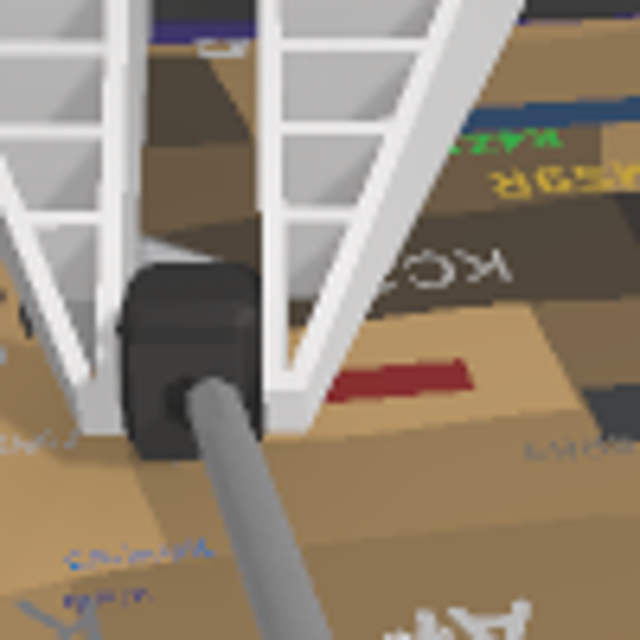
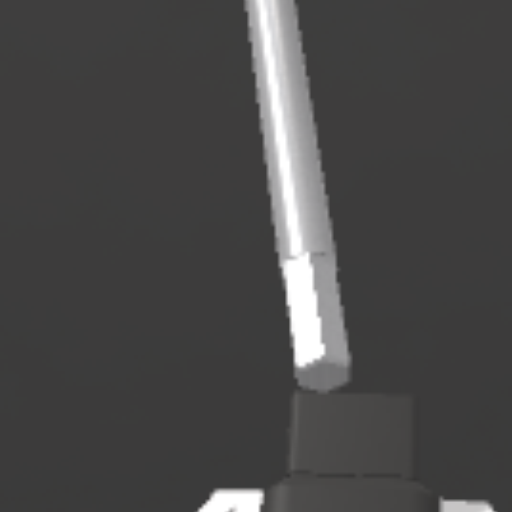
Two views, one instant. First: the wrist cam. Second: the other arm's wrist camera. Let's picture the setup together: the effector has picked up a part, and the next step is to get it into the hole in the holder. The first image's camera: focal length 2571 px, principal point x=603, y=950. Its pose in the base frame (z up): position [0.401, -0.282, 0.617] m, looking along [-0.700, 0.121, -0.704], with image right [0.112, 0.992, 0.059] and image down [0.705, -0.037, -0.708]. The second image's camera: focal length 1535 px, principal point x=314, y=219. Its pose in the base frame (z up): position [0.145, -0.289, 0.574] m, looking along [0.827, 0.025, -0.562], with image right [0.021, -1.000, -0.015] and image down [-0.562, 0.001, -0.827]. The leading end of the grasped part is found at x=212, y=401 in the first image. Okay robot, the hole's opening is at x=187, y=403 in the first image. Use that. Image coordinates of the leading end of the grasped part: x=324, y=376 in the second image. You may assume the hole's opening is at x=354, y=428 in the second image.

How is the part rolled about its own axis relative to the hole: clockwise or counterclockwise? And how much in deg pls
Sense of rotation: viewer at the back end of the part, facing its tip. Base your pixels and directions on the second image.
Can't tell exactly from this view: somewhere between 15.0° clockwise and 14.0° counterclockwise. A closer look or another angle would help.

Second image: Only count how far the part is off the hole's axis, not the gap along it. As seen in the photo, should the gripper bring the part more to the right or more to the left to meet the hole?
It should bring it more to the right.

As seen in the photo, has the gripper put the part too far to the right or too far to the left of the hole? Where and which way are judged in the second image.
It has put it too far to the left.

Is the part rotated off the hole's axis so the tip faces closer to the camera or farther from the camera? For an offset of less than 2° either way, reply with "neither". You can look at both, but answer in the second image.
closer

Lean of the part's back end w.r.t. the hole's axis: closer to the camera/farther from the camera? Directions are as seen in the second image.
farther

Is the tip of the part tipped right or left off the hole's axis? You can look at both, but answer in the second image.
right

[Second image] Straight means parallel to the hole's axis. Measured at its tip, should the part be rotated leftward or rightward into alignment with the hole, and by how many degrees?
Leftward, 9.0°
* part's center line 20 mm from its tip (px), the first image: x=247, y=499
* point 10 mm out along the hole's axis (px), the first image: x=180, y=438
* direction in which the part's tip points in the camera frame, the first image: [-0.25, -0.52, 0.82]
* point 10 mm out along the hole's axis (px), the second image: x=358, y=309
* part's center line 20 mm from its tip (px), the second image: x=295, y=176
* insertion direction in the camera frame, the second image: [-0.05, 0.79, -0.61]
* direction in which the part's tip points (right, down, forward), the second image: [0.11, 0.73, -0.68]
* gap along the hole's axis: 3.5 mm
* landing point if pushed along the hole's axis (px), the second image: x=322, y=419
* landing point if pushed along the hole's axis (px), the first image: x=214, y=390
